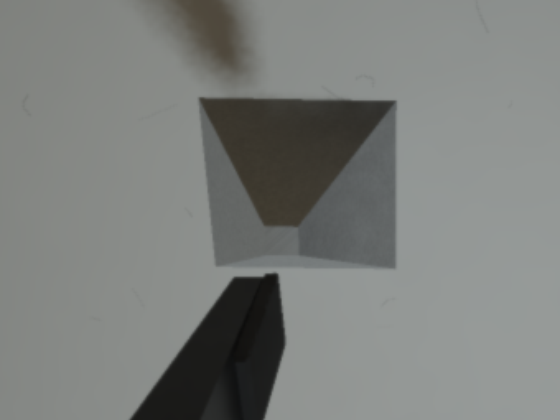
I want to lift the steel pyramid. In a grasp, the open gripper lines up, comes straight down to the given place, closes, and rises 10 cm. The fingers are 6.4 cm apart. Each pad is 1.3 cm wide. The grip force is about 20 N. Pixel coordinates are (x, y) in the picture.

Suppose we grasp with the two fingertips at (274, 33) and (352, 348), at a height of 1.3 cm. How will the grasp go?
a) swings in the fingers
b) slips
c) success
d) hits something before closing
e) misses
b
